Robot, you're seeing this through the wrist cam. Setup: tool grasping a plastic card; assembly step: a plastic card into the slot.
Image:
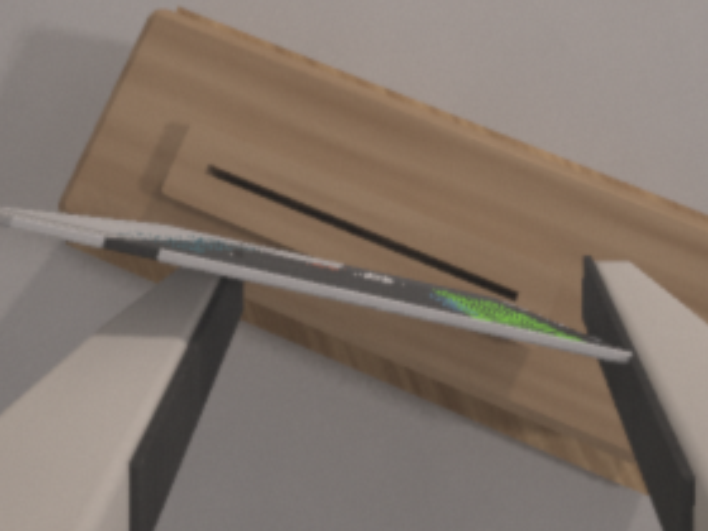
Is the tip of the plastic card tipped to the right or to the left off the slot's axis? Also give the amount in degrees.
left, 2 degrees
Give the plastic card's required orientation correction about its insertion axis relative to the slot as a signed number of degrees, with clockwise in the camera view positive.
10°
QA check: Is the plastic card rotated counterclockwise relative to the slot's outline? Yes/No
Yes
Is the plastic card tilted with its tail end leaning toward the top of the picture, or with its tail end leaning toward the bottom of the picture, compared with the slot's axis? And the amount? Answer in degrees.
down, 1 degree
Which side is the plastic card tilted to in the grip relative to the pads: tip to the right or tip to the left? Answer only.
left
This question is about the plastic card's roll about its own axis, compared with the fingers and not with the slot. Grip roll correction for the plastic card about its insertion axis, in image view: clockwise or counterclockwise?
counterclockwise
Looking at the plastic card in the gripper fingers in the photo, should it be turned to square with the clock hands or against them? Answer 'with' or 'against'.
against
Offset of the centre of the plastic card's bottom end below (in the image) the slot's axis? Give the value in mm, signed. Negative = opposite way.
5.1
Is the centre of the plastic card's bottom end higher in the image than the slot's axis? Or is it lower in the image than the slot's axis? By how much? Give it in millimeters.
lower, 5.1 mm
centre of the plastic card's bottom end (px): [328, 264]
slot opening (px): [358, 231]
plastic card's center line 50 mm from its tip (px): [309, 271]
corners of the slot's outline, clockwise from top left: [212, 165], [515, 290], [511, 300], [208, 174]
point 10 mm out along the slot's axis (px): [356, 228]
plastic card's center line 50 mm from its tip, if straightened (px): [295, 259]
